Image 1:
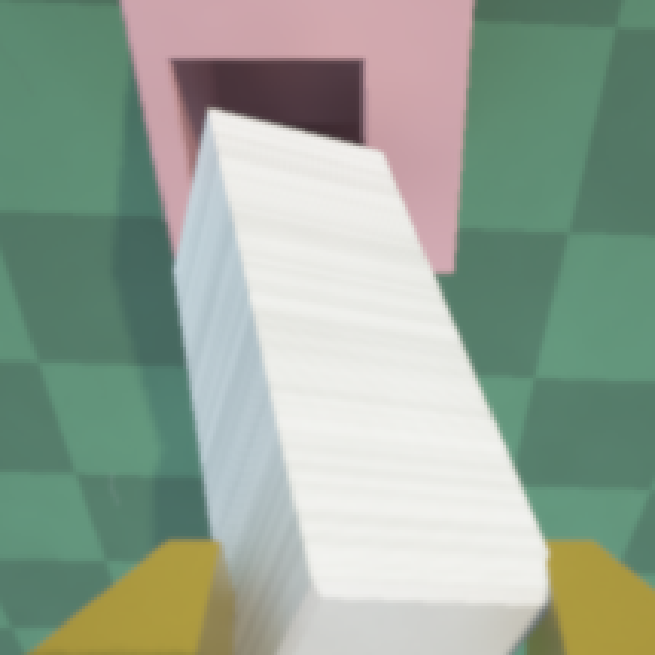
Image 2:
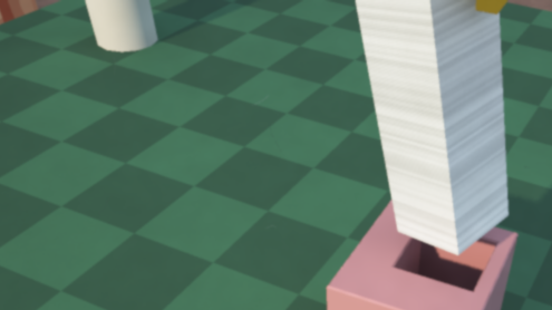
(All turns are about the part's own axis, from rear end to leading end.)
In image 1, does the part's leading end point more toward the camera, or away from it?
away
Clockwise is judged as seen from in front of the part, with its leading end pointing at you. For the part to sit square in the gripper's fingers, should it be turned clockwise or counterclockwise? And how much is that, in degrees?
20.8 degrees clockwise
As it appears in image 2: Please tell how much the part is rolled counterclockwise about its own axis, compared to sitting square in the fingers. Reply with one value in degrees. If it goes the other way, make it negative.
-20.8
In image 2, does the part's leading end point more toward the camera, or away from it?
away
